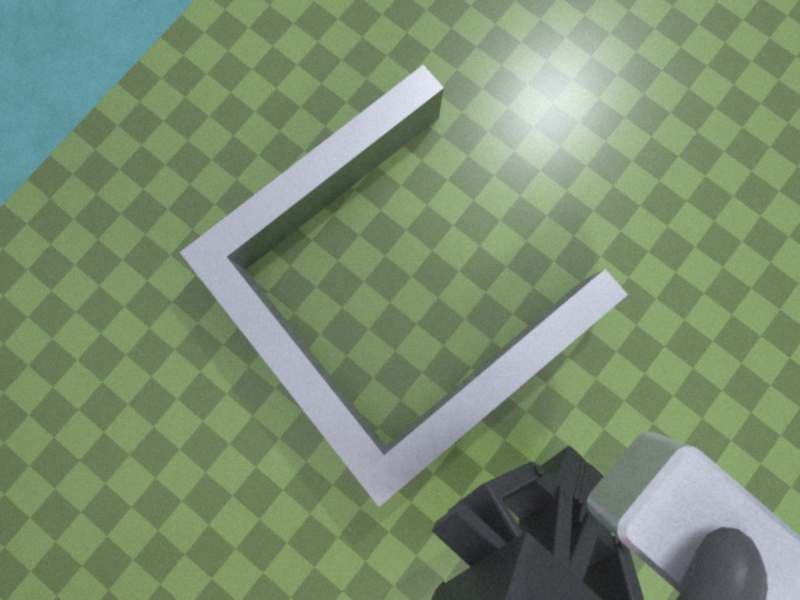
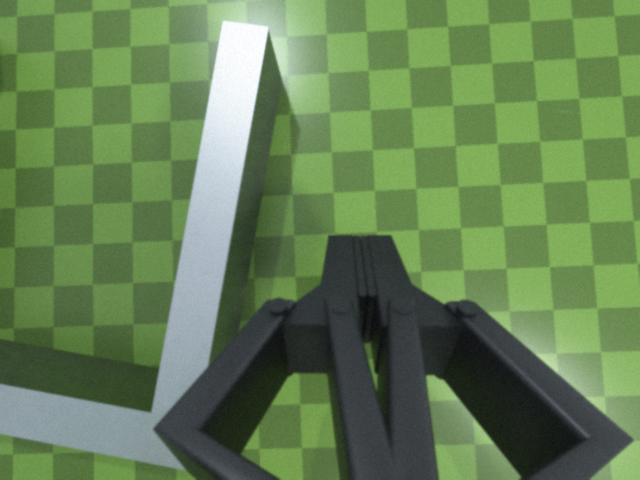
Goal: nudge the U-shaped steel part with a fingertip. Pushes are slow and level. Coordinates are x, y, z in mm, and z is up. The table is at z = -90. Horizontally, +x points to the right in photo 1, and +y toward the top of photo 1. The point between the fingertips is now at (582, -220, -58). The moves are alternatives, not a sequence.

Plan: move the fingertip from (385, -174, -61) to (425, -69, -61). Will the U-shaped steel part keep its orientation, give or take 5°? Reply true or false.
false

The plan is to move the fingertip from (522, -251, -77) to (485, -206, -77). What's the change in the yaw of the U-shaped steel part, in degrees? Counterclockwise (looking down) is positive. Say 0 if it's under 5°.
-10

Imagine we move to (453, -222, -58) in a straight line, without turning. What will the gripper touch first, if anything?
The U-shaped steel part
